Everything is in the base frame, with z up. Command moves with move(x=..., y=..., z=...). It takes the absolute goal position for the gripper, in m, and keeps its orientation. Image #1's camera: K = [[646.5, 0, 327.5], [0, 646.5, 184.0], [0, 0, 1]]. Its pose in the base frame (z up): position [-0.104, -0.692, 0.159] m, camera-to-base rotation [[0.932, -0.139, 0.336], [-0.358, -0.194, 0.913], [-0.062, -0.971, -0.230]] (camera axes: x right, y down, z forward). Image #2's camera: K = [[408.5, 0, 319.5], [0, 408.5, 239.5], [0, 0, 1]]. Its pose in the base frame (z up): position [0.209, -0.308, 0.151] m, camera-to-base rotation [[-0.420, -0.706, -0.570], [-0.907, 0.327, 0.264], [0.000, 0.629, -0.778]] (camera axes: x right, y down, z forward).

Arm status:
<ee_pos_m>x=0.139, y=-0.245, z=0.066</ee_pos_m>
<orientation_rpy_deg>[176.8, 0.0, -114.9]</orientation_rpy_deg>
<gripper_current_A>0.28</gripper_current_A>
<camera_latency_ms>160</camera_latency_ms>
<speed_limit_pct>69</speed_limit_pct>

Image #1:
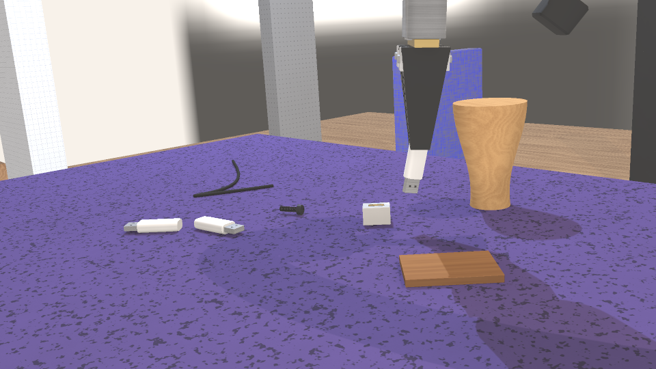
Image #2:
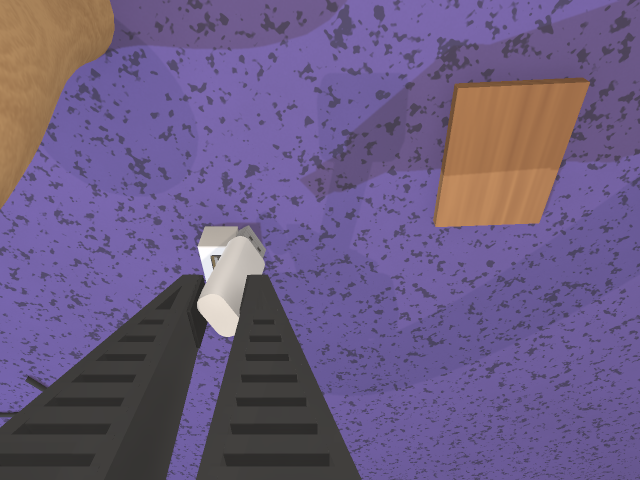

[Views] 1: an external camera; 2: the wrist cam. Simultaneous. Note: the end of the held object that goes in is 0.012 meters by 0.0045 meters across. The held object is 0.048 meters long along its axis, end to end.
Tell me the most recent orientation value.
[176.8, 0.0, -114.9]
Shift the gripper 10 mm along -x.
move(x=0.129, y=-0.245, z=0.066)
